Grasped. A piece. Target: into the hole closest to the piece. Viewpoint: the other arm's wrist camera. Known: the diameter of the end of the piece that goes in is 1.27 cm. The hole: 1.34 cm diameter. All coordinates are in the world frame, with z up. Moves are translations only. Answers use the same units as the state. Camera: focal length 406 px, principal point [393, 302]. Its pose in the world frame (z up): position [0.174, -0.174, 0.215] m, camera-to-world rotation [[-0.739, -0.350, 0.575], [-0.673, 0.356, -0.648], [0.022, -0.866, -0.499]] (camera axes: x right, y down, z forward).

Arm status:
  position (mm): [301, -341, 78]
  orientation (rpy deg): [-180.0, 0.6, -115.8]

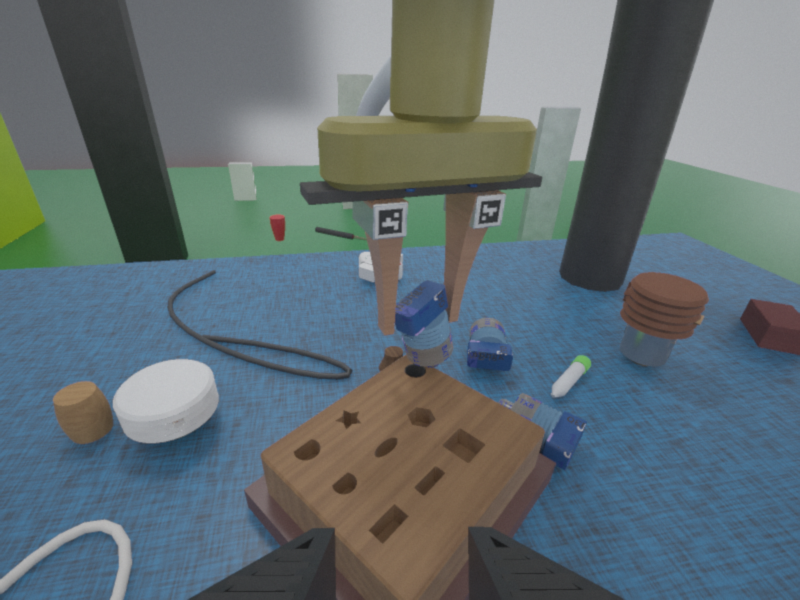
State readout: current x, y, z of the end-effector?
[301, -341, 78]

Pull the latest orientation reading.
[-180.0, 0.6, -115.8]

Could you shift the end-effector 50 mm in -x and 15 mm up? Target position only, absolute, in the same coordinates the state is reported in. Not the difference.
[251, -341, 93]
